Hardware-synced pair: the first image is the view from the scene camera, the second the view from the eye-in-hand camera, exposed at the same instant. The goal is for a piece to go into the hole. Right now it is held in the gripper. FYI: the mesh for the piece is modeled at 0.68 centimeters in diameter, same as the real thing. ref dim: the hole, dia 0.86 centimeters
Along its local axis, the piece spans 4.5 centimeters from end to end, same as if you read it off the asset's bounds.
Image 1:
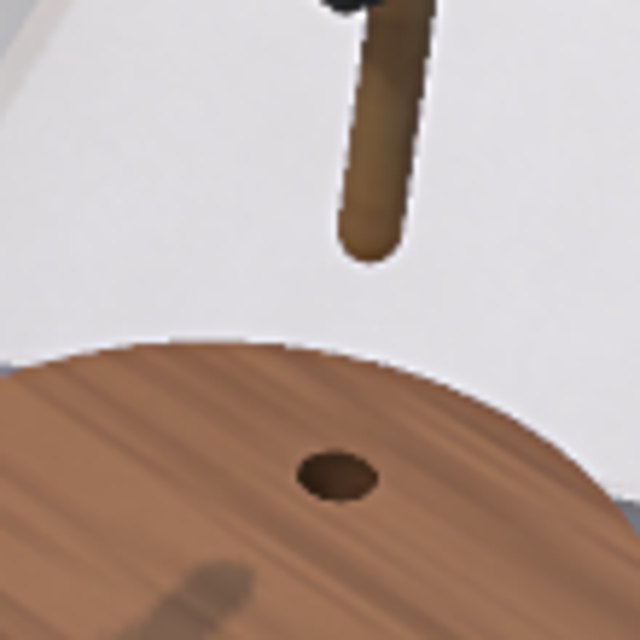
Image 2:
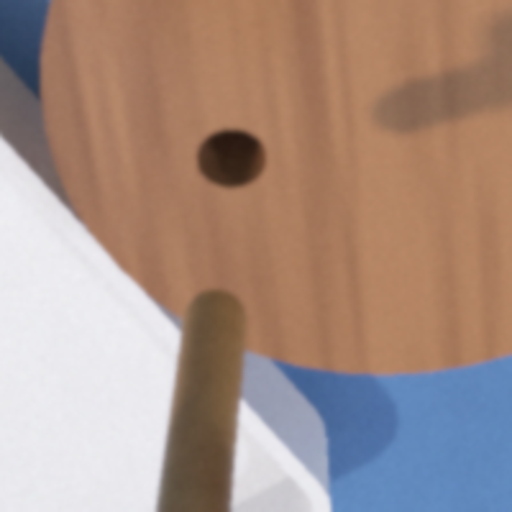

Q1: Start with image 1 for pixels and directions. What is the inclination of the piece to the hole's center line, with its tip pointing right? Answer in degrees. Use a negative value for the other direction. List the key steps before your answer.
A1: Tip at (366, 258)
30 mm back along its center line: (402, 2)
If it were straight, that would be at (388, 7)
The difference has a component of 13.2 px right
At about 10.11 px/mm, that's 13.2 / 10.11 = 1.3 mm
Its rear end leans asin(1.3 / 30) = 2° that way, so its tip points left
Final answer: -2
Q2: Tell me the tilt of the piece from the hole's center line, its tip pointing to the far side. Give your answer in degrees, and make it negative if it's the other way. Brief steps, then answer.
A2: If it were straight, the piece would be seen about 55° from end-on
It's seen about 58° from end-on
Its rear end leans 58 - 55 = 3° to the far side, so its tip points to the near side
Final answer: -3
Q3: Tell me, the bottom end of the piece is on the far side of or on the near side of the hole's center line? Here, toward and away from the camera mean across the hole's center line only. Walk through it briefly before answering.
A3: Image 1: tip at (366, 258), hole at (337, 476)
Image 2: tip at (217, 302), hole at (231, 158)
Let g be the gap along the axis, d the offset away from image 1's camera, and s the offset to the right in image 1
s ≈ 1.0 mm
In image 1 it looks 22.1 mm out along the axis: 0.8 g + 0.6 d = 22.1
In image 2 it looks -1.4 mm across the axis (right is positive): -0.67 d - 0.74 s = -1.4
Solving: g = 26.9 mm, d = 1.0 mm
Final answer: Far side
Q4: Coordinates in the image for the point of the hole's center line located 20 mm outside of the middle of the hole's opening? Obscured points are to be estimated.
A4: (351, 318)
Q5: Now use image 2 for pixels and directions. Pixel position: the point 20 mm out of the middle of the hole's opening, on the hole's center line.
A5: (230, 260)
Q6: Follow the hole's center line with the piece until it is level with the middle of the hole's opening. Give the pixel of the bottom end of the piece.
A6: (220, 158)
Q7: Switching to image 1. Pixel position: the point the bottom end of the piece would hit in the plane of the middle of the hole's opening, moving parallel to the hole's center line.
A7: (347, 471)
